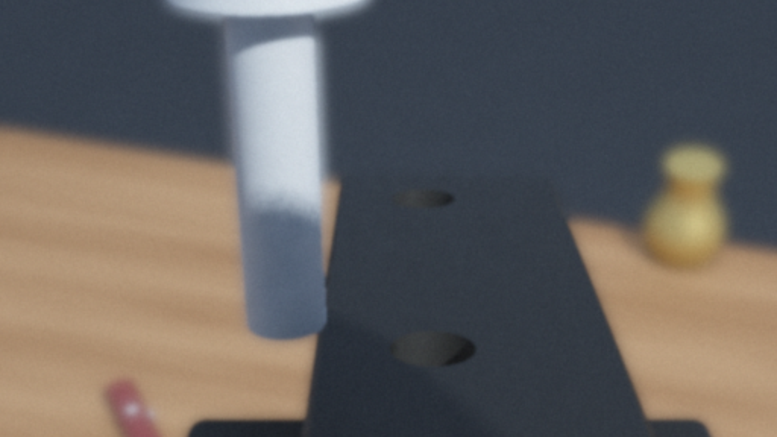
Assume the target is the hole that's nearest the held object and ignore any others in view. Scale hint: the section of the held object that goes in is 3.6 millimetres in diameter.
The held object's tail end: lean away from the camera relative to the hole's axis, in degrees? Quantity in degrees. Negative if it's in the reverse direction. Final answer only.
-2

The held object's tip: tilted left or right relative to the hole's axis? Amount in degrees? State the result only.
1° right

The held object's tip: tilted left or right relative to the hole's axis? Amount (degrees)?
1° right

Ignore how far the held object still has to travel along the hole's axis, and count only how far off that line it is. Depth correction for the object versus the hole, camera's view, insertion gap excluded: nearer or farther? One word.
farther

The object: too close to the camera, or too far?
Too close
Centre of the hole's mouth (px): (432, 348)
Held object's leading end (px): (286, 324)
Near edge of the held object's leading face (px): (284, 342)
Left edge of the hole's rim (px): (389, 348)
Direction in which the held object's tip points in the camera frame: [0.01, 0.88, 0.47]
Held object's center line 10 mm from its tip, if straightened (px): (276, 102)
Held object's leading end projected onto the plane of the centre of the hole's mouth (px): (288, 369)
